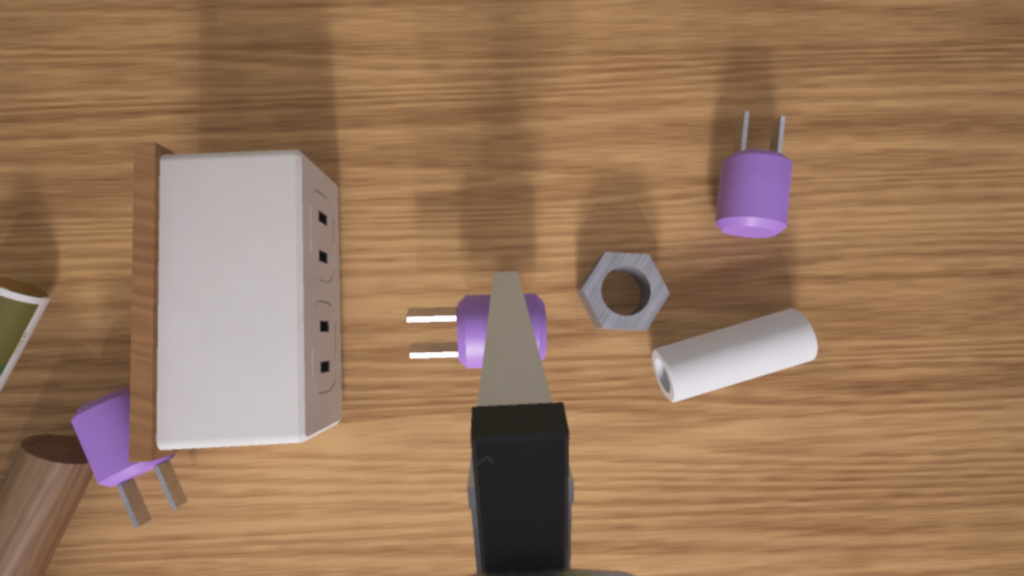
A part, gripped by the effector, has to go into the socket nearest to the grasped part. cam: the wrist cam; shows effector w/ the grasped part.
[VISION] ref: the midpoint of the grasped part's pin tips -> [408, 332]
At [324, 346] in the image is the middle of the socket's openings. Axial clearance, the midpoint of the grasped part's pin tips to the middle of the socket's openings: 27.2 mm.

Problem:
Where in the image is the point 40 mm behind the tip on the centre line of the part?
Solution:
[536, 329]

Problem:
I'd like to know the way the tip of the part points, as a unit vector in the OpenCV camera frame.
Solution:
[-1.00, 0.02, -0.06]

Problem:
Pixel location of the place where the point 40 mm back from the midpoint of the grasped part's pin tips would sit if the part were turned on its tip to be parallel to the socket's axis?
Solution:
[537, 326]

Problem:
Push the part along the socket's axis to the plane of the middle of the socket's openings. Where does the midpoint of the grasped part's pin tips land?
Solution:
[320, 337]

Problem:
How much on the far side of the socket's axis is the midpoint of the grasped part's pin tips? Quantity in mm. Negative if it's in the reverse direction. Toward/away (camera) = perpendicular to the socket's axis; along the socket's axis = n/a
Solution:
-4.1

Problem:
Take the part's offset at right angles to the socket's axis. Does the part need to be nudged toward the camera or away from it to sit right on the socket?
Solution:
Away from it

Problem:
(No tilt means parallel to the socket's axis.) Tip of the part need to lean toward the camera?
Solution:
No

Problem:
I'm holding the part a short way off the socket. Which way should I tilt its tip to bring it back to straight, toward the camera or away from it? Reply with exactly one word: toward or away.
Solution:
away

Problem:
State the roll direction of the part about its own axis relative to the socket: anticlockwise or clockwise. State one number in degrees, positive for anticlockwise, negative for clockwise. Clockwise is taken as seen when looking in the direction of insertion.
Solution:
+30

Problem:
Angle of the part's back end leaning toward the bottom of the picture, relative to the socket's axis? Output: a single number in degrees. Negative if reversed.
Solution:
+1
